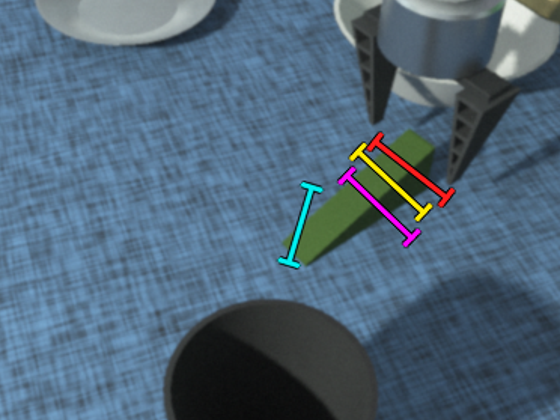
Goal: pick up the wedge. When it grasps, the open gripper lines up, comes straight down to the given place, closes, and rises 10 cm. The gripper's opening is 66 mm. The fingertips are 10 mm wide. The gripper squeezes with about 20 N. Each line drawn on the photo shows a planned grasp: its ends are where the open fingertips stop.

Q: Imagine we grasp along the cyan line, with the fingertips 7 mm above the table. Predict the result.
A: It slips out of the fingers as they lift.
